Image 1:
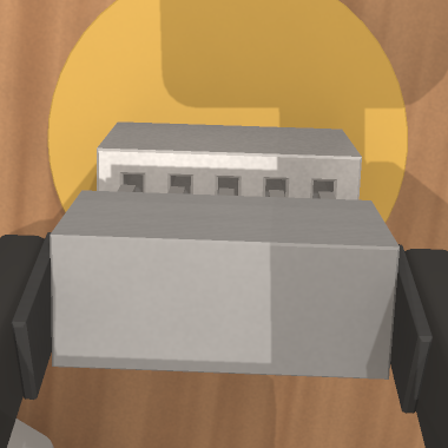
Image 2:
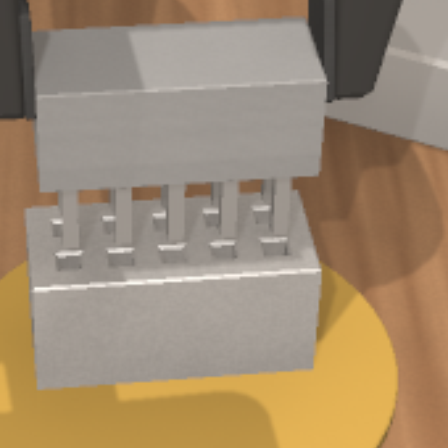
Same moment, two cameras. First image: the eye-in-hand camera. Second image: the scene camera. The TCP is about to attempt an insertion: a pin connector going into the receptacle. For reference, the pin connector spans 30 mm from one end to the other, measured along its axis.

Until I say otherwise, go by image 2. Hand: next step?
It's lined up and straight, so guide it straight in.

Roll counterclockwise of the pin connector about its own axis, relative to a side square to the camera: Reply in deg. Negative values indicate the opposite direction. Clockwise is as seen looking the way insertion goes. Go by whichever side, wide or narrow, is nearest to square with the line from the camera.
8

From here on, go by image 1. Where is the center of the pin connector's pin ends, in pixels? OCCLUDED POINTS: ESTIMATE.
(225, 218)

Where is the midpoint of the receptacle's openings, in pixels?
(227, 211)

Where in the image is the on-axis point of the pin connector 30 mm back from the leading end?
(222, 307)

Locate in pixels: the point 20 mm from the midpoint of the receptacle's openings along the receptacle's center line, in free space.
(226, 260)

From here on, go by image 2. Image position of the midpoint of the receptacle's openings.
(170, 237)

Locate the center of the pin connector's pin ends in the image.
(171, 219)

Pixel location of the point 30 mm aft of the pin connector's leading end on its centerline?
(175, 56)

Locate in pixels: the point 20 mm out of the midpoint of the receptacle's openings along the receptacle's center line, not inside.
(171, 133)

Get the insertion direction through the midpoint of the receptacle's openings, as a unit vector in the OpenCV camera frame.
[0.00, 0.77, 0.64]

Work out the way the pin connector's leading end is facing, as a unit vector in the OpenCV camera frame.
[0.00, 0.77, 0.64]

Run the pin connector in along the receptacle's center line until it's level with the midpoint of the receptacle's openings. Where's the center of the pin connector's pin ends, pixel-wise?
(171, 236)

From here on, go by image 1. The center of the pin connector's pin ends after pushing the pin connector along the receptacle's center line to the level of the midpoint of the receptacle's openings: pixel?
(226, 211)

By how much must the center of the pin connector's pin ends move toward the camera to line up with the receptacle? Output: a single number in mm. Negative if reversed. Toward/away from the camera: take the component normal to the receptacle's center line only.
0.1

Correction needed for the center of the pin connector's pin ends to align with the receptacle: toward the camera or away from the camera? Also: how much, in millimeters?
toward, 0.1 mm

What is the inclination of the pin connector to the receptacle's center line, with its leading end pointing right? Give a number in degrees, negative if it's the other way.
0
